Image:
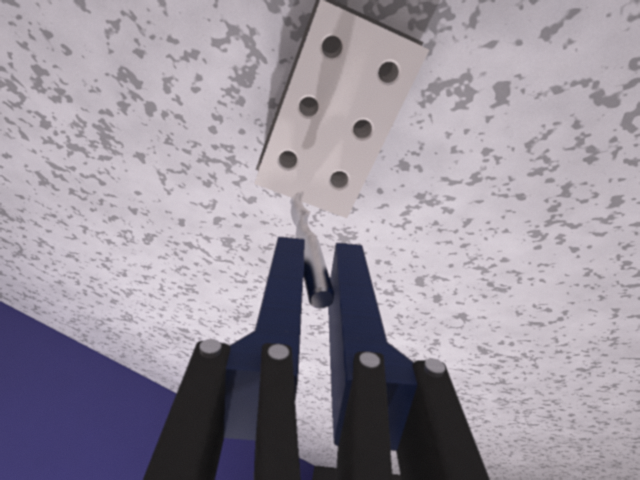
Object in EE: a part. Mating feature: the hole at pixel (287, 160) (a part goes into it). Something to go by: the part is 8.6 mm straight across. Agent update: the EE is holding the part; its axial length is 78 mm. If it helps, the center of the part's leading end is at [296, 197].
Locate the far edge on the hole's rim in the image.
[286, 169]

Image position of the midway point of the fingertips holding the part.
[316, 268]

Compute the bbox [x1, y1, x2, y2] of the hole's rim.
[278, 151, 297, 169]

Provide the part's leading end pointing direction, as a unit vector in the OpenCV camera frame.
[-0.14, -0.50, 0.86]

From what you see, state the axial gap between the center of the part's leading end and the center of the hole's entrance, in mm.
10.6 mm

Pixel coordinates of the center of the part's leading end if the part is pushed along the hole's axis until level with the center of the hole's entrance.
[297, 189]

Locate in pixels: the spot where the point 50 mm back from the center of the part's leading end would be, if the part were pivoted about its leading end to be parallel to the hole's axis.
[291, 252]

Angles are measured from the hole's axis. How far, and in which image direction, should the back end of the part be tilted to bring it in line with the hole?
8° to the left

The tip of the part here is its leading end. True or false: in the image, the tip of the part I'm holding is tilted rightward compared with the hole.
False

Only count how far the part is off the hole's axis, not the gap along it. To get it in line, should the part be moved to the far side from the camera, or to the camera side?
To the camera side, 13.8 mm.

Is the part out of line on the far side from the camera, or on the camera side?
On the far side from the camera, 13.8 mm.
